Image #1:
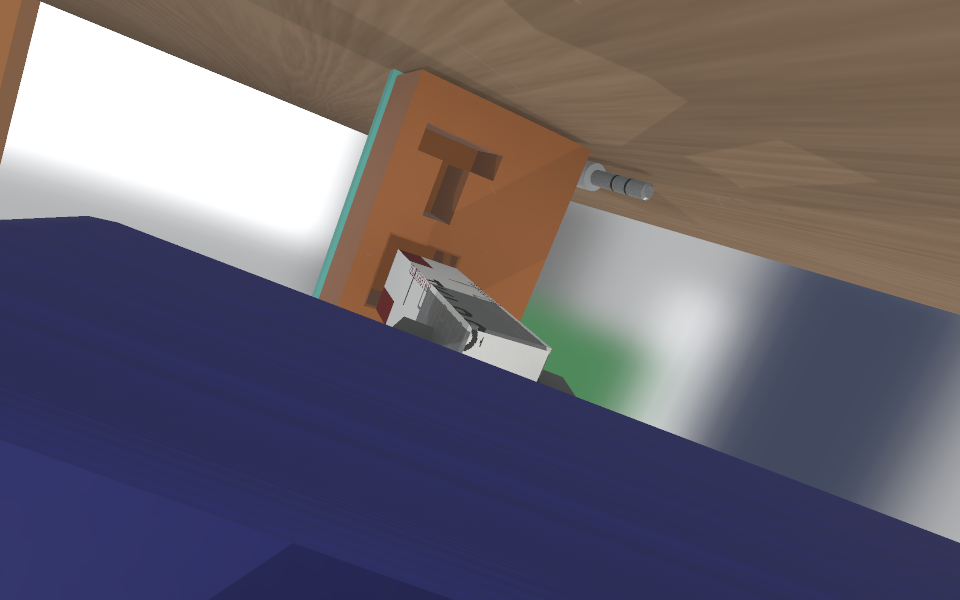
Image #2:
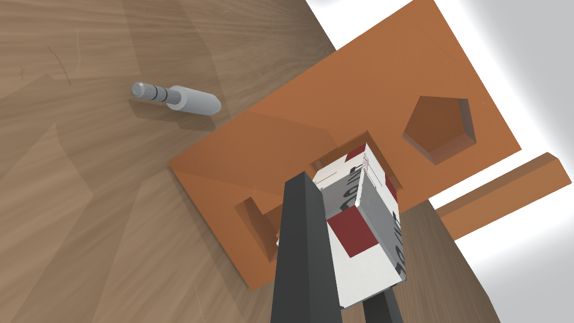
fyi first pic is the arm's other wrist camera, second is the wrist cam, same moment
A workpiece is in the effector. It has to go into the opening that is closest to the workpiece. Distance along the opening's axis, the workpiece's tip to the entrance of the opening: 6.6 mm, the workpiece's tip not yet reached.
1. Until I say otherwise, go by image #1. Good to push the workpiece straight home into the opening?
Yes. It's lined up and straight, so slide it straight in.
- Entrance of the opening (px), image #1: [413, 280]
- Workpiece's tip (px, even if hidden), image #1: [416, 287]
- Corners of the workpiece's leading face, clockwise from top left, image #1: [398, 251], [453, 269], [432, 322], [378, 307]
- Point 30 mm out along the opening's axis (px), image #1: [437, 308]
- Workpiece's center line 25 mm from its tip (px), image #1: [437, 312]
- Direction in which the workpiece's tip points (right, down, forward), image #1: [-0.33, -0.29, 0.90]
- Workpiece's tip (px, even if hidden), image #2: [356, 180]
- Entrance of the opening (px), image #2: [355, 176]
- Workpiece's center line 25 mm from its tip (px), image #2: [352, 200]
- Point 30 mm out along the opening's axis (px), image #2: [350, 199]
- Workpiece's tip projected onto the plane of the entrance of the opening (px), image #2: [357, 176]
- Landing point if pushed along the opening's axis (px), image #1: [411, 282]
